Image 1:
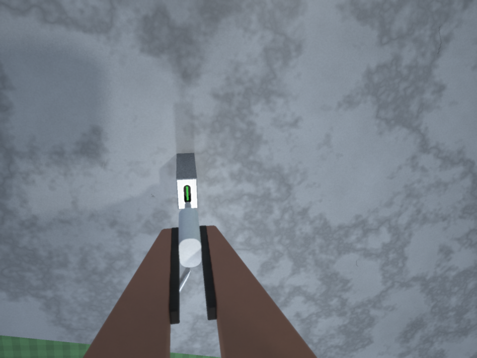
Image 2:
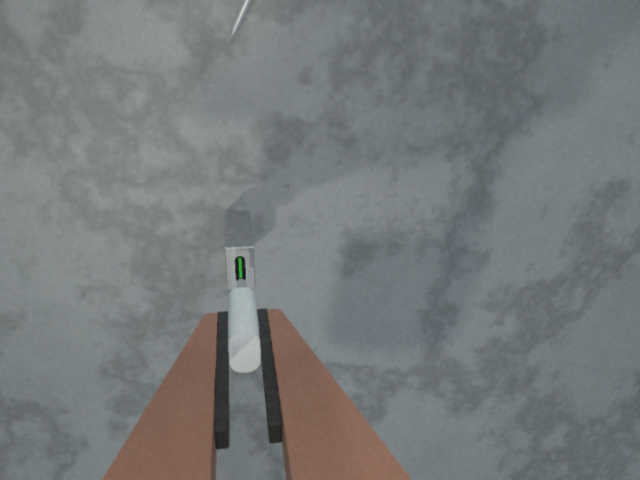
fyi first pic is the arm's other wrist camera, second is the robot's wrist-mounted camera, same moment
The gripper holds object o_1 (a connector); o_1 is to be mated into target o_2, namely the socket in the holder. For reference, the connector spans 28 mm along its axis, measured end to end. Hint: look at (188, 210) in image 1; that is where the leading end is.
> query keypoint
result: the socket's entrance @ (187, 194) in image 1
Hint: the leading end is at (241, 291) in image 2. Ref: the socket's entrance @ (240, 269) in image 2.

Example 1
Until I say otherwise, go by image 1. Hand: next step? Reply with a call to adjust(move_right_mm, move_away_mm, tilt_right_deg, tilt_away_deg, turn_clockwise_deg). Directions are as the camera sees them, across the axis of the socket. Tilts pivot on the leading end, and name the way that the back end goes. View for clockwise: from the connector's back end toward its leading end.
adjust(0.0, -0.2, 0, 0, 0)
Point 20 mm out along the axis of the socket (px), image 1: (188, 218)
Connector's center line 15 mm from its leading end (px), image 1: (189, 231)
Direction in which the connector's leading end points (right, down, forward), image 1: [-0.15, -0.41, 0.90]
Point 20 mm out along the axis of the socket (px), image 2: (242, 303)
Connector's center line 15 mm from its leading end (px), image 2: (243, 321)
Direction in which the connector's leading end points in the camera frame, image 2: [-0.15, -0.41, 0.90]
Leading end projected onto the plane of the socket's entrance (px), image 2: (240, 268)
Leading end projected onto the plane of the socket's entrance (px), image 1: (187, 194)
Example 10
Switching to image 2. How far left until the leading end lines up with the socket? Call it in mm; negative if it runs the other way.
0
